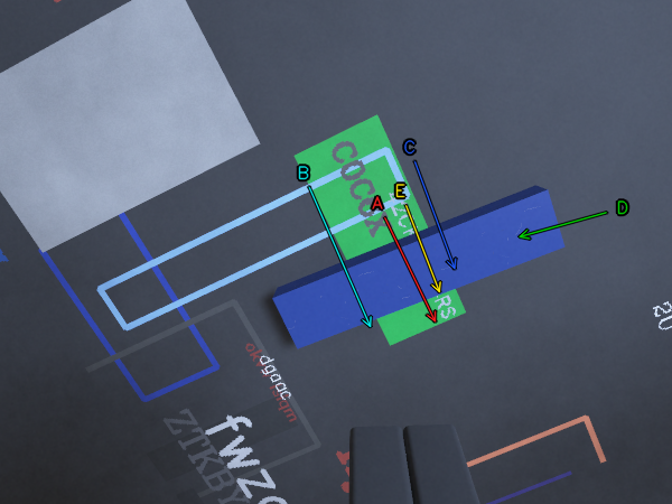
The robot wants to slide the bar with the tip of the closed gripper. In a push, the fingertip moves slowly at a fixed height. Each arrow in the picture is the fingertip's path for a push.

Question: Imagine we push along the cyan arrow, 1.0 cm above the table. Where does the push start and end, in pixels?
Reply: From [309, 187] to [370, 326]

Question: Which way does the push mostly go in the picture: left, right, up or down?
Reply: down

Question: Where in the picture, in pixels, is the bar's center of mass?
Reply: [415, 268]

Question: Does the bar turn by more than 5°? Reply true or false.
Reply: true
